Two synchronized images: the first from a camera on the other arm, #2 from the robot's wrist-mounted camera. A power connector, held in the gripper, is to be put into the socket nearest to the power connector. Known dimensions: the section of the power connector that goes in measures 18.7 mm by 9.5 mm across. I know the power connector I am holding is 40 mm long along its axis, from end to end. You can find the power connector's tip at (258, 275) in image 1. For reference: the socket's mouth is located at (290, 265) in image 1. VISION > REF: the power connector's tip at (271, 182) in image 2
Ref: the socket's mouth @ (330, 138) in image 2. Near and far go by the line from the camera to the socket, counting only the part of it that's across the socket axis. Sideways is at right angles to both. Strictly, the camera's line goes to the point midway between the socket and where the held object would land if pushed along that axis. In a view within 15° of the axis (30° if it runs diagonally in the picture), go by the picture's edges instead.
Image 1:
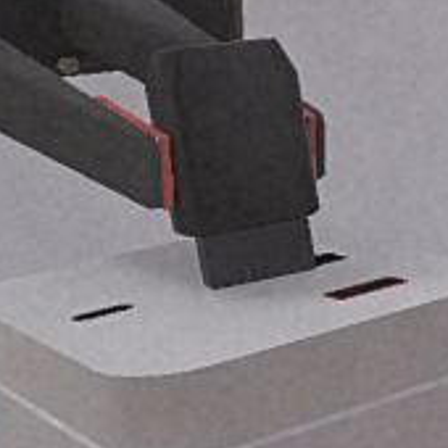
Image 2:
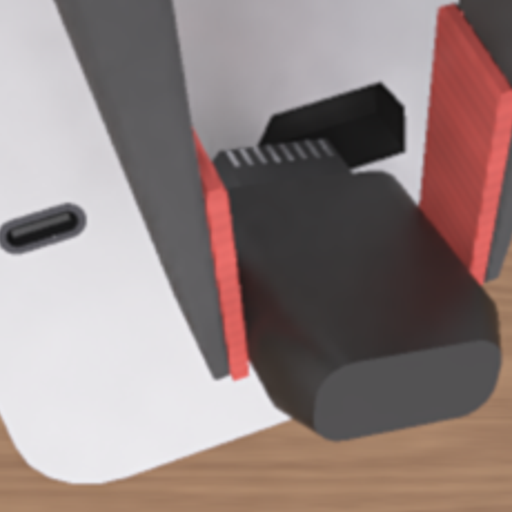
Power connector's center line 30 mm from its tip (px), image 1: (226, 104)
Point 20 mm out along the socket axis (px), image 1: (273, 156)
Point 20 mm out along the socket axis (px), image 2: (398, 236)
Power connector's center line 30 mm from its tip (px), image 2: (369, 331)
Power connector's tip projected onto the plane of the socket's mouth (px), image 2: (270, 180)
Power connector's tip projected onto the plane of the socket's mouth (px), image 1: (258, 278)

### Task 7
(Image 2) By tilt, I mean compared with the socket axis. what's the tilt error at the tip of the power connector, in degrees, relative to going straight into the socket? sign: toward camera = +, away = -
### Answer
-2°

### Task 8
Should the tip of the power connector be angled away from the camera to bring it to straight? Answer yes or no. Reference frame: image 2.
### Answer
no

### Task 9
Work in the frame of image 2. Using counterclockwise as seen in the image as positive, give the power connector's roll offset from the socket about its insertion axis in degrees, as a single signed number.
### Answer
-11

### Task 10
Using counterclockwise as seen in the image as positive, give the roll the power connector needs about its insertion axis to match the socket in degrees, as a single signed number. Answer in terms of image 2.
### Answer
11
